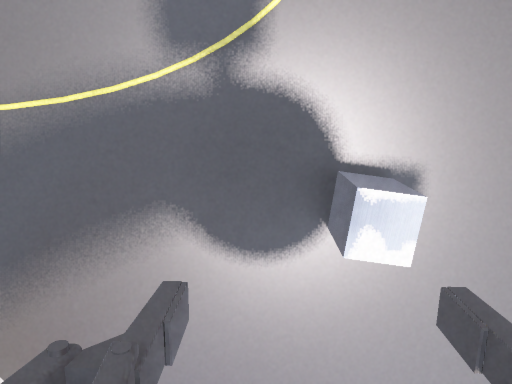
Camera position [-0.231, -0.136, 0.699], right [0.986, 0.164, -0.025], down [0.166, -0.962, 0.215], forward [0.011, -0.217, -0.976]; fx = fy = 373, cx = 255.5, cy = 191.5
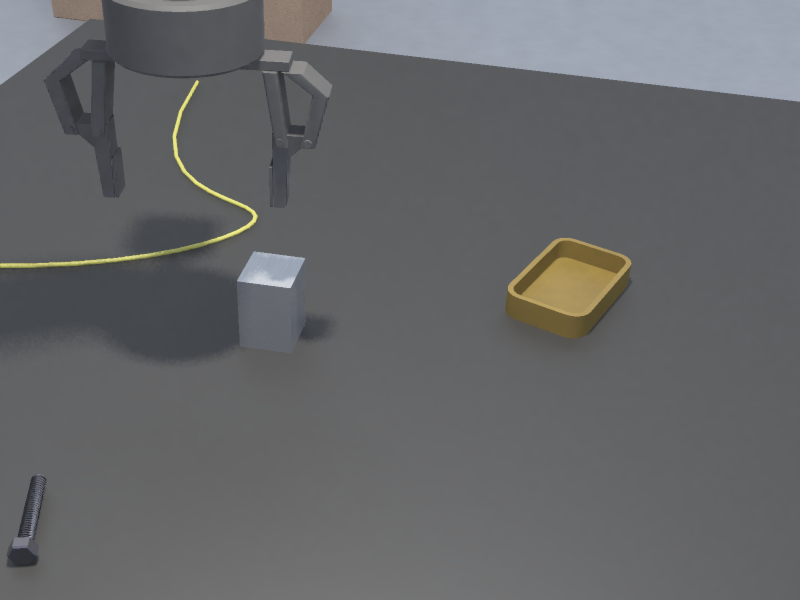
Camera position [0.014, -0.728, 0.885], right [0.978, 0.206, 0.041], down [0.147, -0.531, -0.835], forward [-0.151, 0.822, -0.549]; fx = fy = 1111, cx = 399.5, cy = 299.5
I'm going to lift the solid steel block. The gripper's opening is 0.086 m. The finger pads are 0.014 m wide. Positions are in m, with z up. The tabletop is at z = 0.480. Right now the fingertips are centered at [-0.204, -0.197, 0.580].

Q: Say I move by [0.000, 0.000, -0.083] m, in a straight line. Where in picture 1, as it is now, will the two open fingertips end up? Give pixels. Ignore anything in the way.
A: [218, 227] and [370, 229]

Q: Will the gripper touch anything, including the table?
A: Yes.

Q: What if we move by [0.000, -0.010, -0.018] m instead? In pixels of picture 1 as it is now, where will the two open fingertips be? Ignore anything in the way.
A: [195, 300] and [411, 305]
